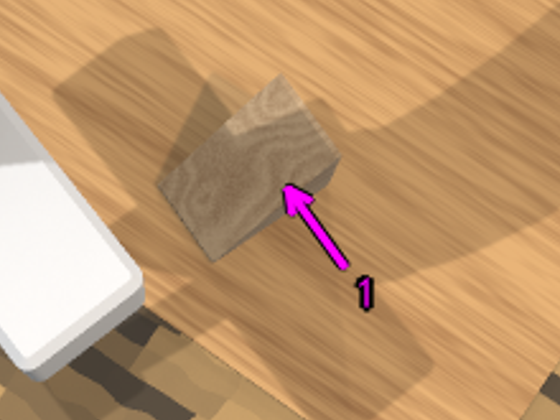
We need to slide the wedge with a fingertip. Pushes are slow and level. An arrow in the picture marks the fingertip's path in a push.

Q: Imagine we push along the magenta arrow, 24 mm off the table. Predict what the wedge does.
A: It slides along with almost no turn.

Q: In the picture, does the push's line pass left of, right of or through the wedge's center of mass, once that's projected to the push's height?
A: Through it

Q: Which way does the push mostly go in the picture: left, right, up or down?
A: up

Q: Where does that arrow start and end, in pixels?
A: From (343, 265) to (288, 189)
